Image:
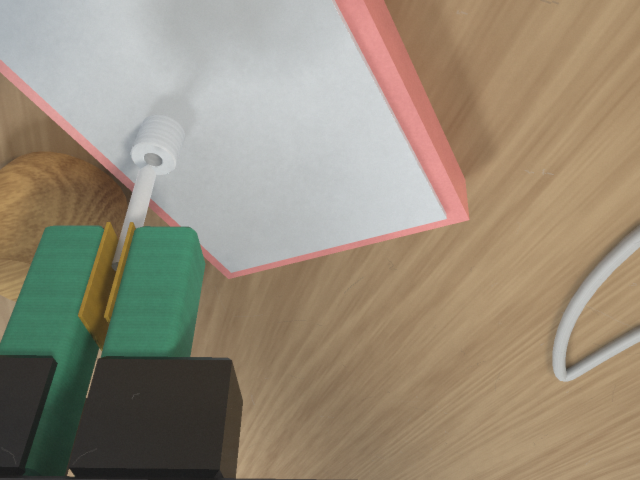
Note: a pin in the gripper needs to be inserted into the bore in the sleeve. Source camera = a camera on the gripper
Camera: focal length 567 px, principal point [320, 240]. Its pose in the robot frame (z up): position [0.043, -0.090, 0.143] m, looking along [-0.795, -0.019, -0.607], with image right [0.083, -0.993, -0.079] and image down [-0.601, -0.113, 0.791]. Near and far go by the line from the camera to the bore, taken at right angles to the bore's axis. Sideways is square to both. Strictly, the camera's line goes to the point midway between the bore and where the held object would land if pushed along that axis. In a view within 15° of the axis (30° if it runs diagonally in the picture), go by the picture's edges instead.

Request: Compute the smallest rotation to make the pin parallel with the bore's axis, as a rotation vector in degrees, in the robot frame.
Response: [-4, 0, 0]
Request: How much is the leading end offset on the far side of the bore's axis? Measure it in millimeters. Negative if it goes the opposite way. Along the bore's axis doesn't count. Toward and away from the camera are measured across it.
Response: -1.6
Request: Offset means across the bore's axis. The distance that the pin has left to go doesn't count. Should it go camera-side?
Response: No.
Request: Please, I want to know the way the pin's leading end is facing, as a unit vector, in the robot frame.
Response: [-0.01, 0.07, -1.00]
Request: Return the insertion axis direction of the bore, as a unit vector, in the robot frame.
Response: [0.00, 0.00, -1.00]
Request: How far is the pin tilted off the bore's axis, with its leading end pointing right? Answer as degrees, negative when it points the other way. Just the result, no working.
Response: -4
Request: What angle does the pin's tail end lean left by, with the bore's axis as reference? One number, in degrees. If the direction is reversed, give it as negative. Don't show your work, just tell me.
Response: -4
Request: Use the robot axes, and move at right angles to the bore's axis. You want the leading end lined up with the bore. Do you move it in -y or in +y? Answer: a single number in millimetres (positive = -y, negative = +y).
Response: -0.3
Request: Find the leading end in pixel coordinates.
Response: [149, 166]
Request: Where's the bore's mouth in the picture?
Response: [153, 160]
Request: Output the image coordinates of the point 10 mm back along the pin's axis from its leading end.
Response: [140, 197]
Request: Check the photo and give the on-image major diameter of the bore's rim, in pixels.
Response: 20
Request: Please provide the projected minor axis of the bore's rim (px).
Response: 12
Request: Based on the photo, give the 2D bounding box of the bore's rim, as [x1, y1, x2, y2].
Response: [143, 153, 162, 166]
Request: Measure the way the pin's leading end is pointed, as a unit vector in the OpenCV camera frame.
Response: [0.01, -0.79, 0.61]
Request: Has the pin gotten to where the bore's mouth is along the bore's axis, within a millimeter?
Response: No
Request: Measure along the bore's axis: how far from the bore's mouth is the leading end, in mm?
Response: 3.8 mm
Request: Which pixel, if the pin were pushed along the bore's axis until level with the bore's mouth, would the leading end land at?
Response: [153, 155]
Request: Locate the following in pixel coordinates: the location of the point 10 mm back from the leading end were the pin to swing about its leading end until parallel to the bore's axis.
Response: [138, 197]
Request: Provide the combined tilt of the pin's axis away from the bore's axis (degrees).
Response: 4
